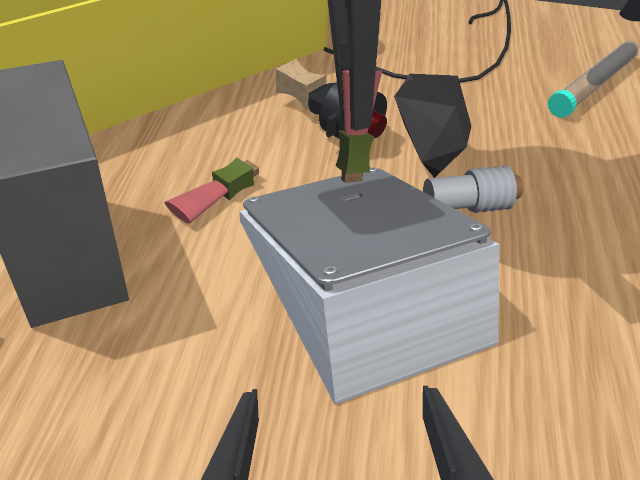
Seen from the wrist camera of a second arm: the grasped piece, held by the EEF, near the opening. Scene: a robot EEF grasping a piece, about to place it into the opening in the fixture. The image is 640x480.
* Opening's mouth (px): [352, 196]
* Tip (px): [351, 180]
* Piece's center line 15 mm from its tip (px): [354, 148]
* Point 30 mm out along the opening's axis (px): [346, 131]
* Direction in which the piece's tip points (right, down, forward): [-0.07, 0.90, 0.43]
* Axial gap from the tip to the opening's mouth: 6.1 mm
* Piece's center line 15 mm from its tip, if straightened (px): [348, 148]
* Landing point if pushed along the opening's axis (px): [352, 193]

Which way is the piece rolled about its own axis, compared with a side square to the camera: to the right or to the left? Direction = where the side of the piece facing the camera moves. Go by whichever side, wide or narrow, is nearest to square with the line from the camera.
Right

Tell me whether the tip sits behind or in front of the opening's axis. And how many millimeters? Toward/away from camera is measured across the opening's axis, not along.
4.1 mm behind

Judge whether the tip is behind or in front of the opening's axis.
Behind
